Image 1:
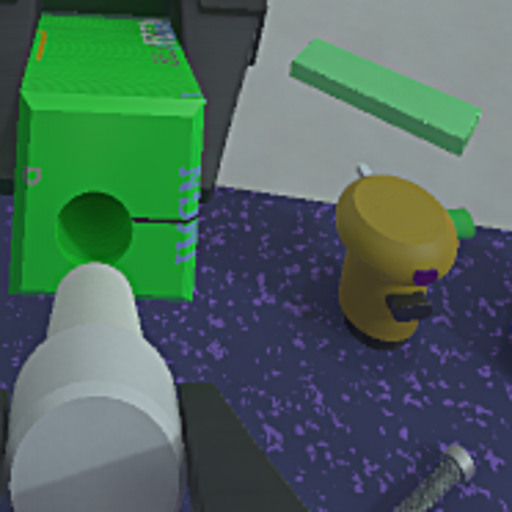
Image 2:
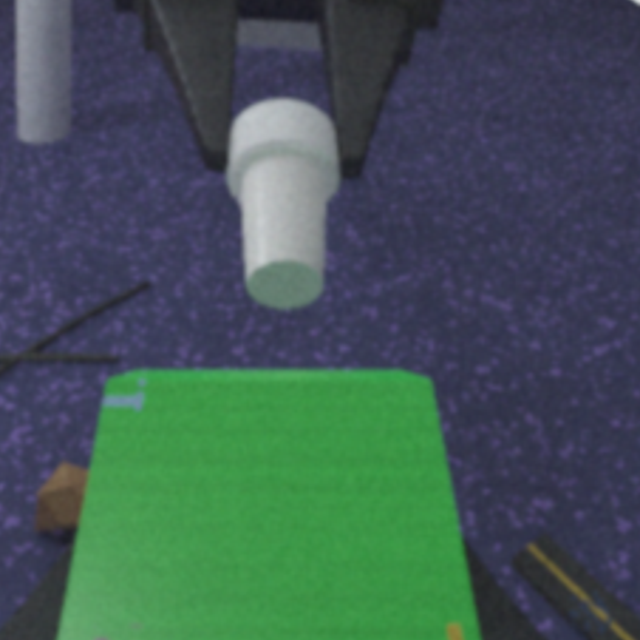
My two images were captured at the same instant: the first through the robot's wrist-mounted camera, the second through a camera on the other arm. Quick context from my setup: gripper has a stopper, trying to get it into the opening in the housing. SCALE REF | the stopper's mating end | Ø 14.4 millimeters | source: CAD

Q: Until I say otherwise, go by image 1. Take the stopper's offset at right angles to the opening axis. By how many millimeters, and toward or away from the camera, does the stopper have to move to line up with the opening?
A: 2.7 mm away from the camera.
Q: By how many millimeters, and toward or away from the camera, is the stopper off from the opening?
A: 2.7 mm toward the camera.
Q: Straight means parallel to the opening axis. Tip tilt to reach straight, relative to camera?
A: 2° toward the camera.
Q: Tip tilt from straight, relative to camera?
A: 2° away from the camera.
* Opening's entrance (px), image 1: (94, 230)
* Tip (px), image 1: (94, 302)
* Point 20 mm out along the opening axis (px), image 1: (94, 295)
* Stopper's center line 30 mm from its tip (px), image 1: (94, 463)
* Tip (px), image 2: (285, 284)
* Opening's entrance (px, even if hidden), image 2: (286, 475)
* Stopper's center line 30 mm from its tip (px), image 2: (283, 145)
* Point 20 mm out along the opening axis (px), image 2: (283, 331)
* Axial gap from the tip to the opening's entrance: 26.1 mm
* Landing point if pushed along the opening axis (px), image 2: (288, 464)
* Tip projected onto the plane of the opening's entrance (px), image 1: (93, 216)
